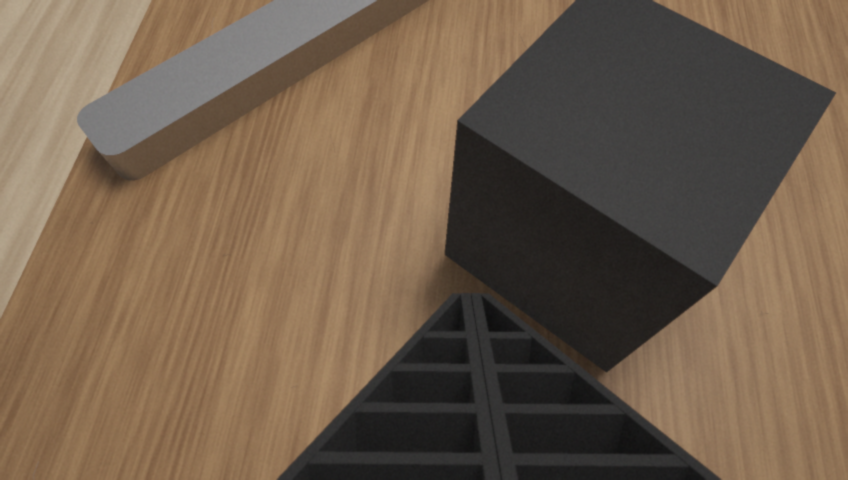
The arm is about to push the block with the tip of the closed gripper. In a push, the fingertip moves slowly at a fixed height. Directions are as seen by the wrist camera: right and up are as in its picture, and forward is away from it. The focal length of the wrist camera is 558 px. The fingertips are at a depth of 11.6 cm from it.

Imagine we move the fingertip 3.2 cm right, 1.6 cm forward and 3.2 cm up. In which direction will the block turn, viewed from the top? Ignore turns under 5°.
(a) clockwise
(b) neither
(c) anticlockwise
b

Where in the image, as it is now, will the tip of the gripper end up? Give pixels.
(600, 176)

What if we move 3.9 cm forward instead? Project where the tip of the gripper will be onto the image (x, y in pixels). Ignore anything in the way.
(457, 301)

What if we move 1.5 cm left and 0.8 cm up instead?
(398, 281)
